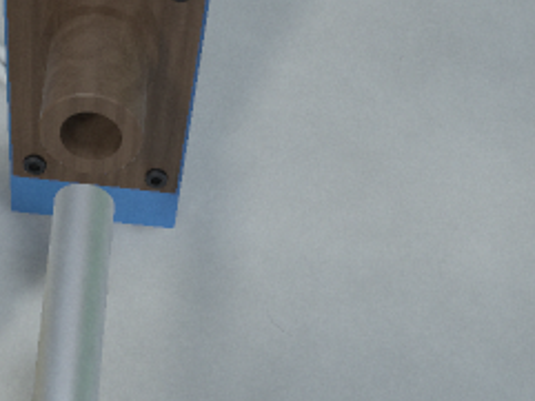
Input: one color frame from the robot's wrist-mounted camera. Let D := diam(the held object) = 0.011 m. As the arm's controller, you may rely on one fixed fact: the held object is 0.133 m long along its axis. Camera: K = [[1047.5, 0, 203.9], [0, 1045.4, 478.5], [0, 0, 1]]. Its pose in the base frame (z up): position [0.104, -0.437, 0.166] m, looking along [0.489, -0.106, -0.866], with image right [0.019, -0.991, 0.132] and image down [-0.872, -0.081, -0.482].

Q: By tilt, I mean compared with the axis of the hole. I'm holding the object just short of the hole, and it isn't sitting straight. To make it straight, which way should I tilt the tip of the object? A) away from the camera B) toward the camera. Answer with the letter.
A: A
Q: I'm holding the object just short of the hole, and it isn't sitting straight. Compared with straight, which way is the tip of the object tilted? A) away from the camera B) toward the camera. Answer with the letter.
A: B
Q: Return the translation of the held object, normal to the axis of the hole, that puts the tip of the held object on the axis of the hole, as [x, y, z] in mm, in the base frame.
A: [0.0, 0.2, -3.4]
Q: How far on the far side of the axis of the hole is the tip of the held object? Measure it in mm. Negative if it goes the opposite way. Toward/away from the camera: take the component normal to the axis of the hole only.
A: -3
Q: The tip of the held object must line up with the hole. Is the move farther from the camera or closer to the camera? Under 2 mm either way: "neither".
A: farther
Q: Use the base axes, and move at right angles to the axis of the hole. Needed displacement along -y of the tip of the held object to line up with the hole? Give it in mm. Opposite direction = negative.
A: 0
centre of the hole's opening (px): (90, 136)
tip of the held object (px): (84, 203)
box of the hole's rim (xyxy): [59, 111, 121, 160]
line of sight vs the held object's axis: 50 degrees
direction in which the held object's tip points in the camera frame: [0.03, -0.90, 0.43]
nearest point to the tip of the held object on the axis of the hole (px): (82, 216)
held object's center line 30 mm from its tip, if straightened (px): (71, 334)
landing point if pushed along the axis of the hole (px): (92, 123)
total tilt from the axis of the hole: 4 degrees
